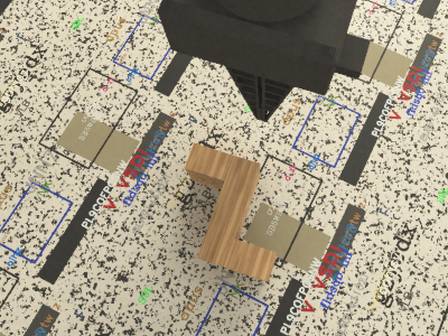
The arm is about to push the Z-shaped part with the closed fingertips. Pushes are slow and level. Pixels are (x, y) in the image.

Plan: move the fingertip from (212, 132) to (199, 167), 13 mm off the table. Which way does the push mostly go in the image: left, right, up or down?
down

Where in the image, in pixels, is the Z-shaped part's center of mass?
(231, 213)

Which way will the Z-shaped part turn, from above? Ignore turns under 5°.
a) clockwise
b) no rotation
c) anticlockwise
c
